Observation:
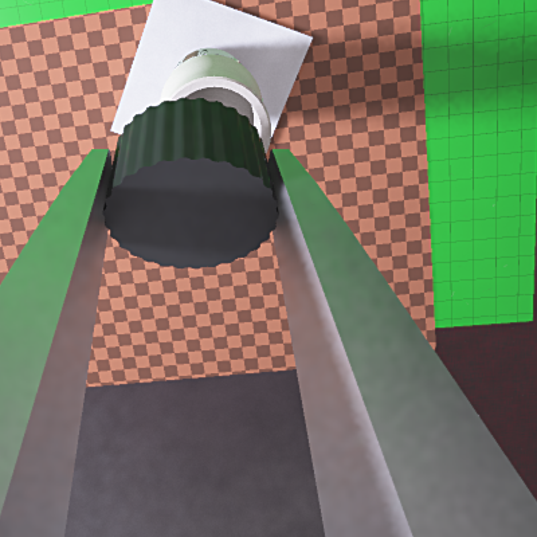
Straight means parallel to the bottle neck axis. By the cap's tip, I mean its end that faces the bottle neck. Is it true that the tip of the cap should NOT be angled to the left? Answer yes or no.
yes

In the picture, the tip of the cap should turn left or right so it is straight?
right

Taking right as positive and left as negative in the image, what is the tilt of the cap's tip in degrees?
-2°

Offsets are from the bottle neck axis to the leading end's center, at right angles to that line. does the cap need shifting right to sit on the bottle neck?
yes

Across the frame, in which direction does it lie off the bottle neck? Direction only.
left

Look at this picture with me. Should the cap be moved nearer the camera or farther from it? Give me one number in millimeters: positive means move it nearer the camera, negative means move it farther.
+2.5 mm

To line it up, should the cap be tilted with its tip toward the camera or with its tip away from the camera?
Tilt it 25° with its tip away from the camera.

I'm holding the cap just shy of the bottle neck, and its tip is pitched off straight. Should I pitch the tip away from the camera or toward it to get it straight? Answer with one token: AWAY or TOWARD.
AWAY
